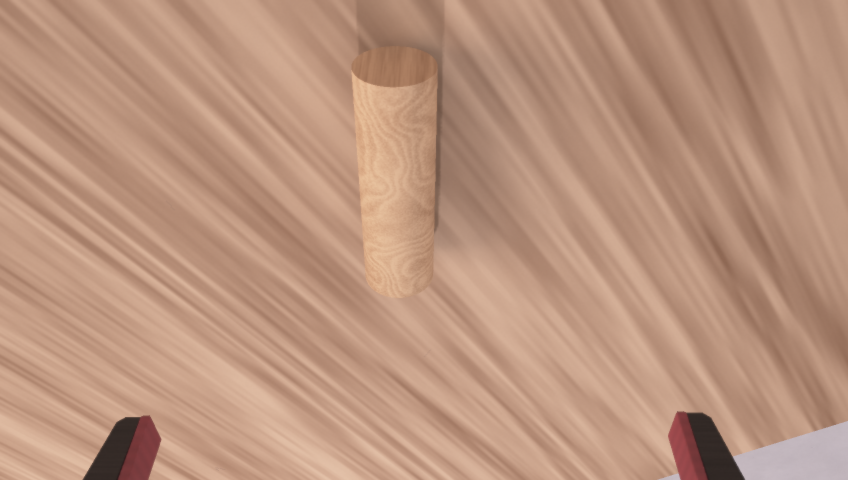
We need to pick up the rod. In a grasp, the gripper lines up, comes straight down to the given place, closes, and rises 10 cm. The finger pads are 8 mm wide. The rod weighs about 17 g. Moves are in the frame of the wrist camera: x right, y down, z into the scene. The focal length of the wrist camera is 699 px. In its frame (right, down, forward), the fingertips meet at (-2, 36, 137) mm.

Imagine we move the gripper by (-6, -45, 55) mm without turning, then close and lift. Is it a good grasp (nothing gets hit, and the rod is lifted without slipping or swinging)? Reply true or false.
false
